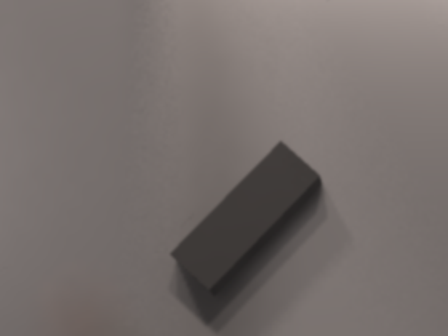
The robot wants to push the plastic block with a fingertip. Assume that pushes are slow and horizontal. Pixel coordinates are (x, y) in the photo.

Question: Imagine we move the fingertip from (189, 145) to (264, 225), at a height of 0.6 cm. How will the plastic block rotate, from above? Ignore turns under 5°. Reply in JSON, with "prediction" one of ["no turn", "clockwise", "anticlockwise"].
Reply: {"prediction": "clockwise"}
